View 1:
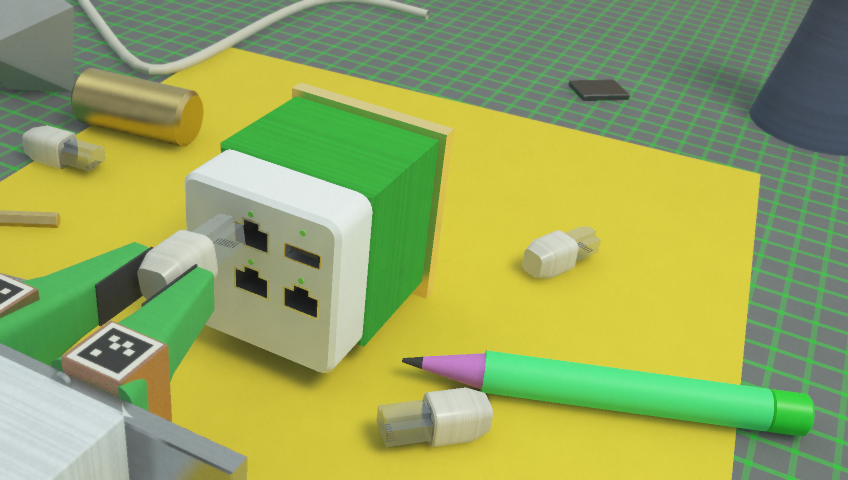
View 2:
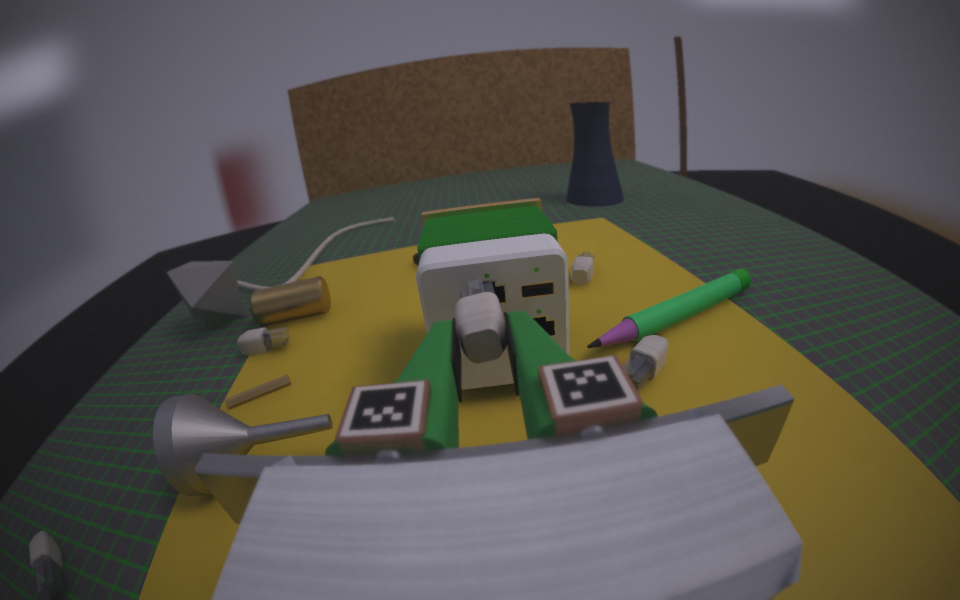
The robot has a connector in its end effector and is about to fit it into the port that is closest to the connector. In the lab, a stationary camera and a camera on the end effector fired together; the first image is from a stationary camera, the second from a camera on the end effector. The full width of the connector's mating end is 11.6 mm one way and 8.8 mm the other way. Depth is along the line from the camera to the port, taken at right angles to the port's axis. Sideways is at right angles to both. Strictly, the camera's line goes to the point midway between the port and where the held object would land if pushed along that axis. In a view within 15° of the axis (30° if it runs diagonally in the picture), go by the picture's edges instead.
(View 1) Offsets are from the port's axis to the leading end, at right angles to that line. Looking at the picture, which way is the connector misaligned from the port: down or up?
Up

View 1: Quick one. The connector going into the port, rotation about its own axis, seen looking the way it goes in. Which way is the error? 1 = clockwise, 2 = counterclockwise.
2

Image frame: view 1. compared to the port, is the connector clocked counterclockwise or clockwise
counterclockwise

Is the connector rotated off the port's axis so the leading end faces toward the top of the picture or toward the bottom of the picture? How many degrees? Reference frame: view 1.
0 degrees

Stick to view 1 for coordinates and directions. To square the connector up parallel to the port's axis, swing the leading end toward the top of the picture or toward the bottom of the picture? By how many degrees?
0 degrees
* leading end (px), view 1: (228, 230)
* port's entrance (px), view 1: (251, 237)
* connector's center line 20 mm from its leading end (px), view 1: (187, 261)
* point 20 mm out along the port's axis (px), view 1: (211, 268)
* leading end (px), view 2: (478, 293)
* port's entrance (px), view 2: (489, 295)
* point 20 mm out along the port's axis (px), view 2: (493, 322)
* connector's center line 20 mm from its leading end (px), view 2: (480, 321)
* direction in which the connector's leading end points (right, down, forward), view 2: [-0.04, -0.44, 0.90]
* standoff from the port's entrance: 6.1 mm
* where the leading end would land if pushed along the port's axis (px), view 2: (477, 286)
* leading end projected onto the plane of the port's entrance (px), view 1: (240, 221)
